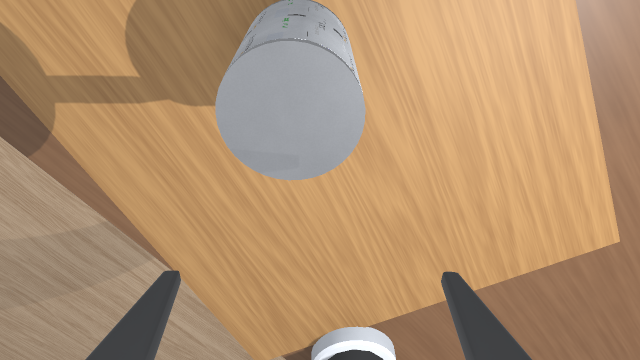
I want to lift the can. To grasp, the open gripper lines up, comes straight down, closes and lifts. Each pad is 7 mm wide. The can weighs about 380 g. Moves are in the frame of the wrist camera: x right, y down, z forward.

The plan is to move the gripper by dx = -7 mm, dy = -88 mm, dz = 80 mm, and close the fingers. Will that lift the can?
Yes
